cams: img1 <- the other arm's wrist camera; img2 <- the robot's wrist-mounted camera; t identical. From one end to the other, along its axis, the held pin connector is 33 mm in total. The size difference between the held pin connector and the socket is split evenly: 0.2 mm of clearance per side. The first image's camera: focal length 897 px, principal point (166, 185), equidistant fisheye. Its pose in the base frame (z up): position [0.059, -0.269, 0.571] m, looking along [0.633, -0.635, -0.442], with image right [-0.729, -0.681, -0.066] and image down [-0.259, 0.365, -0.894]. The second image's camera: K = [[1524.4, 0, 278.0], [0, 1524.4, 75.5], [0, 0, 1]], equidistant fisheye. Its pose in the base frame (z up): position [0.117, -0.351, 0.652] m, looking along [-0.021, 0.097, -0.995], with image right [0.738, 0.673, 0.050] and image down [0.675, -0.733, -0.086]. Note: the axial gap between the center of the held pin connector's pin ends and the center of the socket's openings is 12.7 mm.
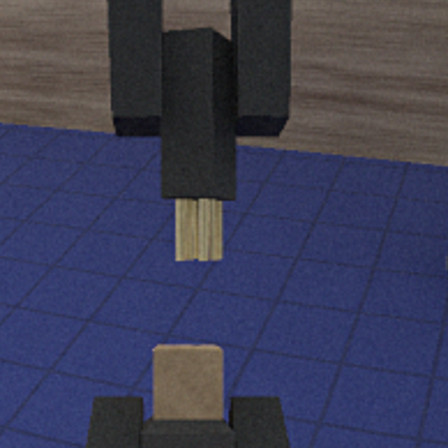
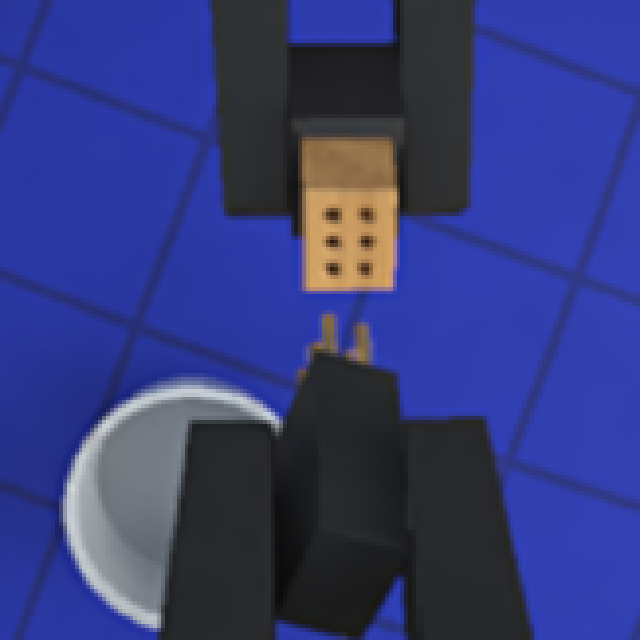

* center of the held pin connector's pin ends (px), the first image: (200, 259)
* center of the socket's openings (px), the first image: (186, 346)
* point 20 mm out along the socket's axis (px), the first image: (186, 207)
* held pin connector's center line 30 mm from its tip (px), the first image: (199, 58)
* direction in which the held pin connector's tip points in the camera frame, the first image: [0.00, 1.00, -0.05]
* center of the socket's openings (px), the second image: (349, 243)
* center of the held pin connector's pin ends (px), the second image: (332, 352)
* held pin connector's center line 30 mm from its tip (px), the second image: (340, 559)
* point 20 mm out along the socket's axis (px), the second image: (356, 372)
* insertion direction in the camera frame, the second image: [0.01, -0.51, 0.86]
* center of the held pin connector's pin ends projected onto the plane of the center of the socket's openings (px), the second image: (329, 272)
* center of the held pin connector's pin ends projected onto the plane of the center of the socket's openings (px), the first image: (200, 345)
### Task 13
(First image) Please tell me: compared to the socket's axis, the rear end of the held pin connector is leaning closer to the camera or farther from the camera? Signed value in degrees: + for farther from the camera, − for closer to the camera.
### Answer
-6
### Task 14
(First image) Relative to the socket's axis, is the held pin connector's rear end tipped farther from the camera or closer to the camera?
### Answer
closer
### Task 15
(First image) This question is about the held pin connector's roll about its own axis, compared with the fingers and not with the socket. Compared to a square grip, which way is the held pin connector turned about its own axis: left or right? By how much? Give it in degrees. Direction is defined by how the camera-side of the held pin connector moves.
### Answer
left, 21°
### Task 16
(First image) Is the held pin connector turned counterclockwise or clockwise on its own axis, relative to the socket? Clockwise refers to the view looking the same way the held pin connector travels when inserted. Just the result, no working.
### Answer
clockwise
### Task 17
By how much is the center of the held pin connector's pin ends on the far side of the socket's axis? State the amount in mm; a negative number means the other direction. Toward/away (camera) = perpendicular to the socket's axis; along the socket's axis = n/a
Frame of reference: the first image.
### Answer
3.8
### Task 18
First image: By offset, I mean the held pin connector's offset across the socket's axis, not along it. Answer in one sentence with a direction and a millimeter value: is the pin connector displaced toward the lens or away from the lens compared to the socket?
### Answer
It is displaced 3.8 mm away from the lens.
